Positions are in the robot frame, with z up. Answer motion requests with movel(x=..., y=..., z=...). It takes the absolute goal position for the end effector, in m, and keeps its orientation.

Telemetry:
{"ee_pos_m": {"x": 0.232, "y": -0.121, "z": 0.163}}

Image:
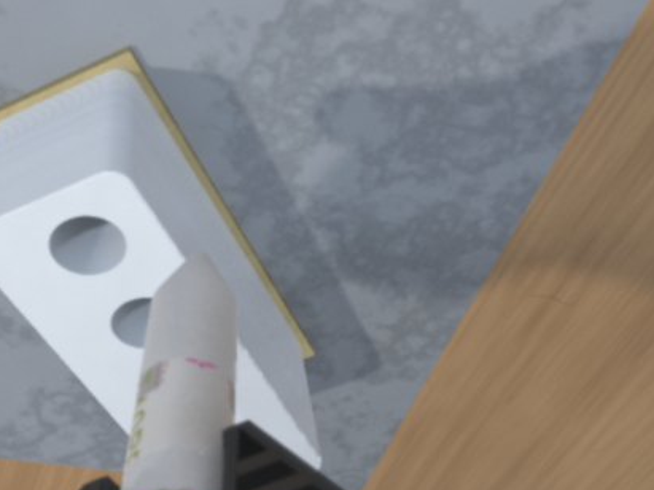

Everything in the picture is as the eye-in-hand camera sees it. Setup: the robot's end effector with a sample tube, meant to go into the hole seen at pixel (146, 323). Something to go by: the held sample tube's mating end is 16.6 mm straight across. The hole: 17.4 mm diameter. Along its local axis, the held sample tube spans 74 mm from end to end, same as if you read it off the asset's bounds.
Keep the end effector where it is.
movel(x=0.232, y=-0.121, z=0.163)
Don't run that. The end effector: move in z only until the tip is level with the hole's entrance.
movel(x=0.232, y=-0.121, z=0.146)
